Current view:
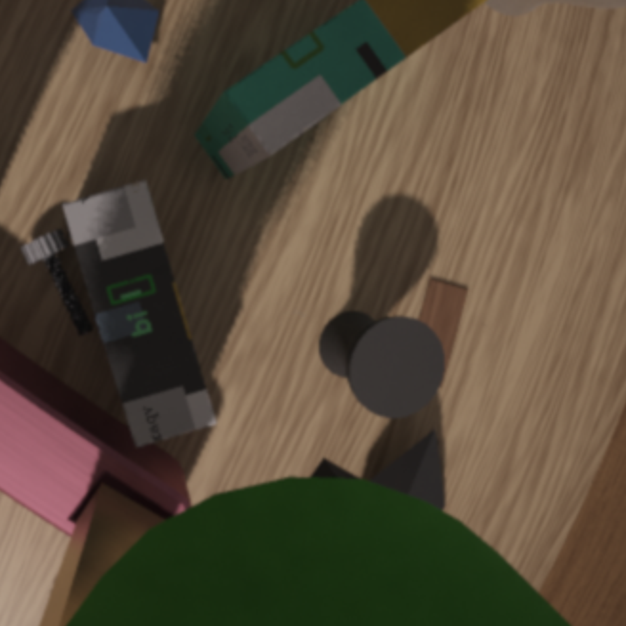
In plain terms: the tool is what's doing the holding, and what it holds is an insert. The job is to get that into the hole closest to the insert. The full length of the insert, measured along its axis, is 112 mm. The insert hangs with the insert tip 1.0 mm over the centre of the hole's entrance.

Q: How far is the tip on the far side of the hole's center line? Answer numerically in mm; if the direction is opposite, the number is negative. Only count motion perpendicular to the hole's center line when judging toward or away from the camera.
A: +0.3
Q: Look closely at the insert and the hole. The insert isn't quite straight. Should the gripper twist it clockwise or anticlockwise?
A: clockwise
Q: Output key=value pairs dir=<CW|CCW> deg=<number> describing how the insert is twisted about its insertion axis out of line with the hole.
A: dir=CCW deg=3
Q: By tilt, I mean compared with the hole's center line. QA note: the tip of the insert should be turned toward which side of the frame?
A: Left
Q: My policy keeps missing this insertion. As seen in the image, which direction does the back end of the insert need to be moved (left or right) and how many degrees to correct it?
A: Right, 4 degrees
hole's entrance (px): x=125, y=520
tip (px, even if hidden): x=124, y=522
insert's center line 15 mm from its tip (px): x=121, y=542
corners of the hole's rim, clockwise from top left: x=105, y=473, x=180, y=521, x=146, y=564, x=70, y=518
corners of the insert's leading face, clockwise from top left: x=104, y=487, x=168, y=524, x=145, y=556, x=81, y=520
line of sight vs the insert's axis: 22°
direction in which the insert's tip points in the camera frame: [-0.01, 0.03, 1.00]
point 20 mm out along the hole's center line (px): x=126, y=549
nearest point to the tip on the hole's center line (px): x=125, y=521
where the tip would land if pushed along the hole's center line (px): x=124, y=521
